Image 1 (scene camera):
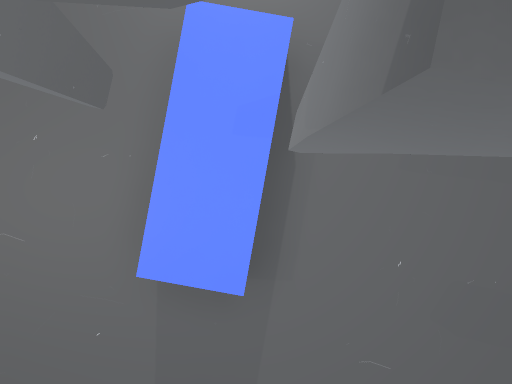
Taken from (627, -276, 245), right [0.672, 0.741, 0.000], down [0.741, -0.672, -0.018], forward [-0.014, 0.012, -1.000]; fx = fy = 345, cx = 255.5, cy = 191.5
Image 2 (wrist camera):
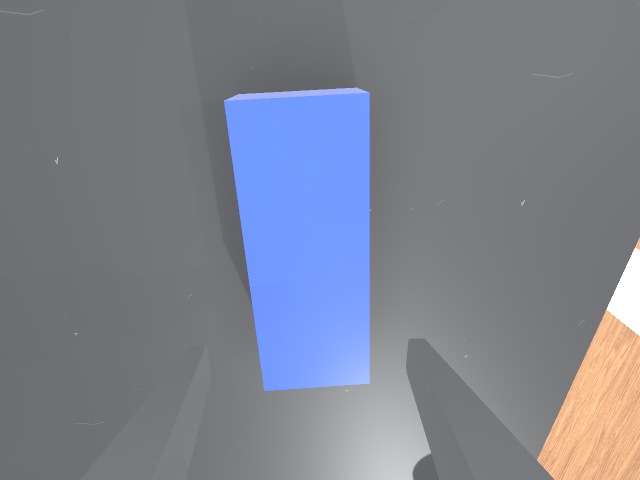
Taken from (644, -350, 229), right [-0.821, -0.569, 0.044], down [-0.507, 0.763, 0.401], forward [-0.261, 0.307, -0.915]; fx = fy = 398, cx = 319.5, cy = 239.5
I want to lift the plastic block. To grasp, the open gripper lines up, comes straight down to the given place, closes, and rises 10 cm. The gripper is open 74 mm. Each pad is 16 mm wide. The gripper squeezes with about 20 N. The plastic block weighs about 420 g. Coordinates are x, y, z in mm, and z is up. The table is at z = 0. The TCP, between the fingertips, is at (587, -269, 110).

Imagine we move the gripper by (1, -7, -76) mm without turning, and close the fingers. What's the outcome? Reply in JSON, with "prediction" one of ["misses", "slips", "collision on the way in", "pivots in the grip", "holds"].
{"prediction": "holds"}

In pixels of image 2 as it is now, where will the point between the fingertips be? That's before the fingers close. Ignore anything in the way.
(312, 254)

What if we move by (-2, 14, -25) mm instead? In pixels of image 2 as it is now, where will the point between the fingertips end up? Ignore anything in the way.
(293, 341)
